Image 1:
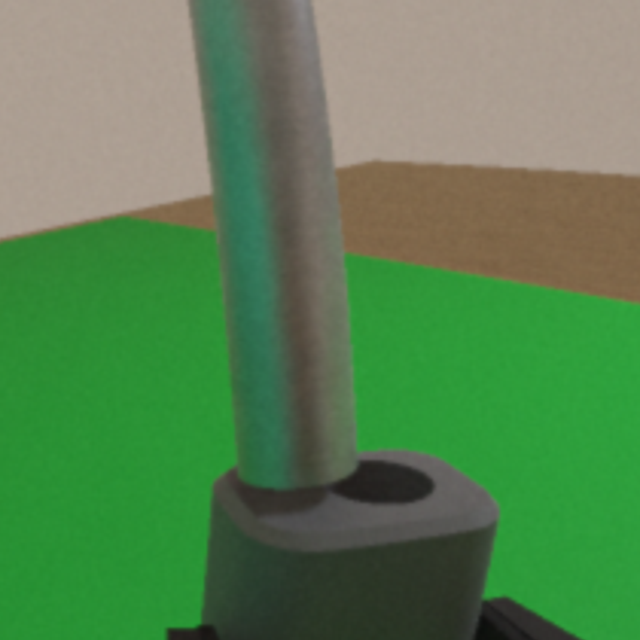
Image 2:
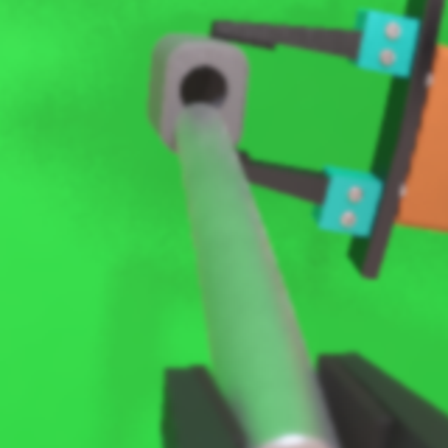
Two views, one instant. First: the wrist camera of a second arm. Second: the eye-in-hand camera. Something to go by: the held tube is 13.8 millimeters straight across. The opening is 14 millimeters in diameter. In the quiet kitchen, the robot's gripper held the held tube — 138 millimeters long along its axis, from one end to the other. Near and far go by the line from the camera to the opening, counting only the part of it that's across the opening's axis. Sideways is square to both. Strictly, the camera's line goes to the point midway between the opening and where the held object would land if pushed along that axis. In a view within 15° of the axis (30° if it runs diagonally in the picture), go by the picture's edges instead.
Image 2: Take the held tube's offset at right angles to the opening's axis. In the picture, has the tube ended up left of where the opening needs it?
Yes
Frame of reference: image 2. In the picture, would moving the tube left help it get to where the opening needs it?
No
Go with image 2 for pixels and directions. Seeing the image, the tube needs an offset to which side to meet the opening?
The right
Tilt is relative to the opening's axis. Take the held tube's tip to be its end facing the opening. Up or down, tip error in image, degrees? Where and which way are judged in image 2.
Up 6°
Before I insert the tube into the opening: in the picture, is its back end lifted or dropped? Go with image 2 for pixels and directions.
Dropped
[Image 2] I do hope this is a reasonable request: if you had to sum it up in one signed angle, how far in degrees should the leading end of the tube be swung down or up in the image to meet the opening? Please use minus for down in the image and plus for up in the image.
-6°
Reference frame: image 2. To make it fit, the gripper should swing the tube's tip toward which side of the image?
Left
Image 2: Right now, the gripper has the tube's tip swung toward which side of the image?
Right
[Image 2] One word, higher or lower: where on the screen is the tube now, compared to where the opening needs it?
lower
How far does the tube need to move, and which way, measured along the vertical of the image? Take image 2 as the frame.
10 mm toward the top
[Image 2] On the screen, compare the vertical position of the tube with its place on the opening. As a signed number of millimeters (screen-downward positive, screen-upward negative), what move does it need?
-10 mm
